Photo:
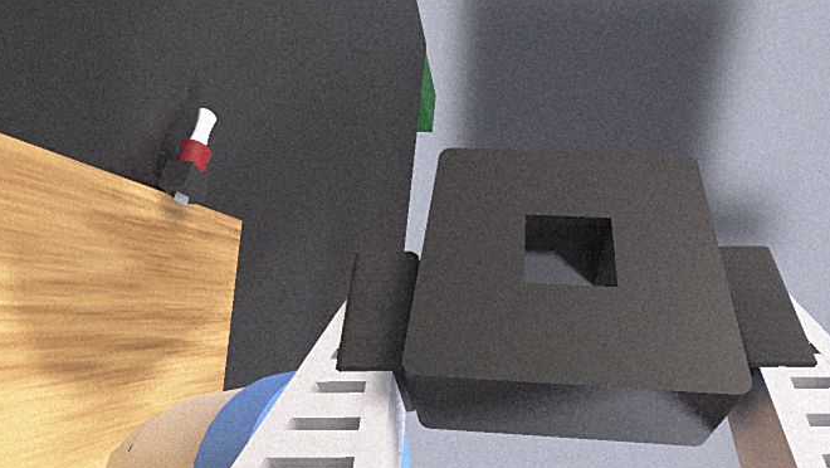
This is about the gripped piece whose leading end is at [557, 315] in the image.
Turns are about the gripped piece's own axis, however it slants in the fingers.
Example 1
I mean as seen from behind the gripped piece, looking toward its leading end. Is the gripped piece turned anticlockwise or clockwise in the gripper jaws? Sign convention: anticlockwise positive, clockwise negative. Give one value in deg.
-4
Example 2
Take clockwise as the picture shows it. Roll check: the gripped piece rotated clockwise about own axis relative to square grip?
Yes
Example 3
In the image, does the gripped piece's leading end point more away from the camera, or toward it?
Away
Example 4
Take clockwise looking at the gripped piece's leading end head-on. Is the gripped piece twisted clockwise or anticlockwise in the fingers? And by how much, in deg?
Anticlockwise, 4°
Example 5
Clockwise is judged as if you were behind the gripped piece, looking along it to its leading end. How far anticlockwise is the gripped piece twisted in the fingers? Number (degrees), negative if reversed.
-4
